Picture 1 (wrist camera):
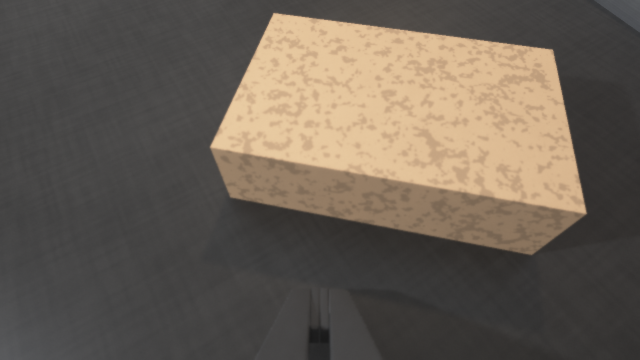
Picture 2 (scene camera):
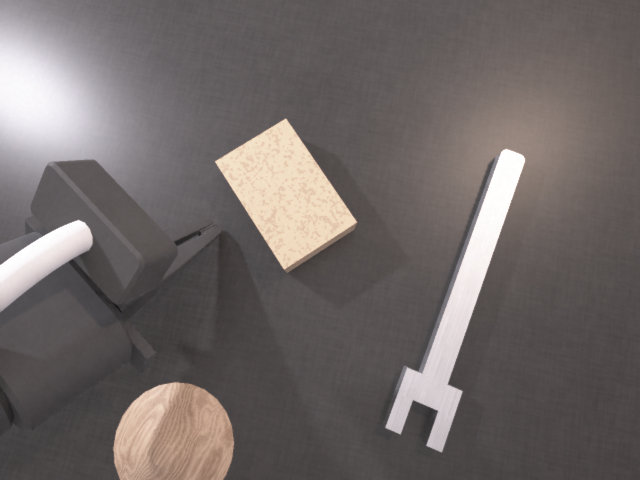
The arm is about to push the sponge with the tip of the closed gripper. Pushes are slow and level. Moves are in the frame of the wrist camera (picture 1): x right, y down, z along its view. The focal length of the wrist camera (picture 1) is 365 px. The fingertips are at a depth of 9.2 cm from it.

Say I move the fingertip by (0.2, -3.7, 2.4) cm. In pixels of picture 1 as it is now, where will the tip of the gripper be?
(325, 153)

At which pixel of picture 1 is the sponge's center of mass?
(391, 123)

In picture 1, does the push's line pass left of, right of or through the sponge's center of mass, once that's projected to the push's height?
Left of it

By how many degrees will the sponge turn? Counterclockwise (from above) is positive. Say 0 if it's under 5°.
-15
